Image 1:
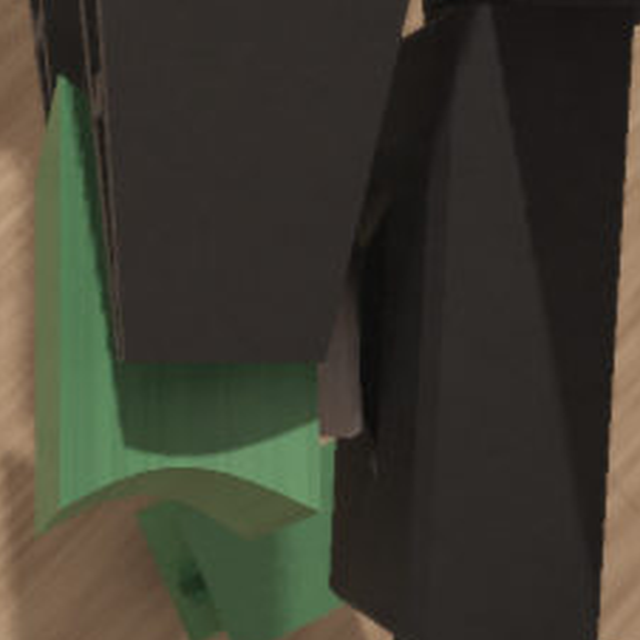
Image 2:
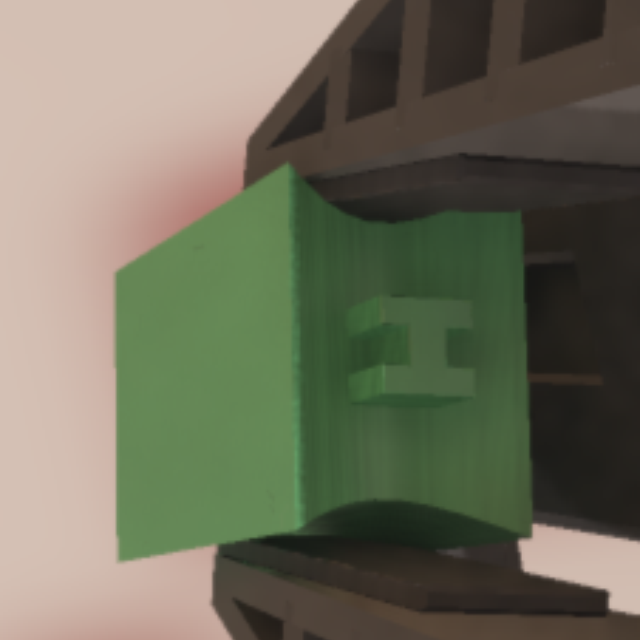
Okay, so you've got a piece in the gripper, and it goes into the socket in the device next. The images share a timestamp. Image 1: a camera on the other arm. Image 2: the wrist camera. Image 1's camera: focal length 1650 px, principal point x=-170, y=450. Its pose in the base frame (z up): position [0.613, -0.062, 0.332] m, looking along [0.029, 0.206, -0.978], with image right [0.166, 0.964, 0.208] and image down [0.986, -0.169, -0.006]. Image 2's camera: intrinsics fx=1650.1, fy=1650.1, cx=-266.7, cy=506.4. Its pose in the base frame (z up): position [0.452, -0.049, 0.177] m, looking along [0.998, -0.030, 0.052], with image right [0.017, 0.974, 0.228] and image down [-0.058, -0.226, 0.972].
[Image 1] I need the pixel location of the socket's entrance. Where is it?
x=366, y=326
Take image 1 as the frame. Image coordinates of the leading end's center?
x=348, y=326
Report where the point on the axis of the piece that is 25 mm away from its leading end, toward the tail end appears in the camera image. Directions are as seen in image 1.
x=78, y=325
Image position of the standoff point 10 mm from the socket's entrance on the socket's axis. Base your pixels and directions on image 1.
x=263, y=324
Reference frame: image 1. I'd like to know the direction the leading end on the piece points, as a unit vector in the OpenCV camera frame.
[1.00, 0.01, -0.06]
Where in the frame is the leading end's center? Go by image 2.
x=464, y=397
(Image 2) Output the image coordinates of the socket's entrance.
x=507, y=318
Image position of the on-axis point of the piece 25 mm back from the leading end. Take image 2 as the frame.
x=223, y=385
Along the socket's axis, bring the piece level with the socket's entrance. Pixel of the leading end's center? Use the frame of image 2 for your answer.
x=499, y=399
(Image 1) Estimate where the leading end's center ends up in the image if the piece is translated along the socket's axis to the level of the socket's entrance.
x=388, y=327
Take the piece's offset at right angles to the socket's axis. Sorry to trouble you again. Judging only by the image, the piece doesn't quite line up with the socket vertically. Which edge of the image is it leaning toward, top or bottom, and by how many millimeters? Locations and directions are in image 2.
Bottom, 7.9 mm
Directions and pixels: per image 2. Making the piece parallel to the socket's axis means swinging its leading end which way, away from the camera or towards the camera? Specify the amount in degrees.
away, 1°
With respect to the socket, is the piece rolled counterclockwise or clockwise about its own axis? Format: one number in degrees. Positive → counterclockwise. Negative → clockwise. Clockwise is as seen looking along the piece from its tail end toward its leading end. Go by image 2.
12
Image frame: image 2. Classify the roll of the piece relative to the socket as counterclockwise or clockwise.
counterclockwise
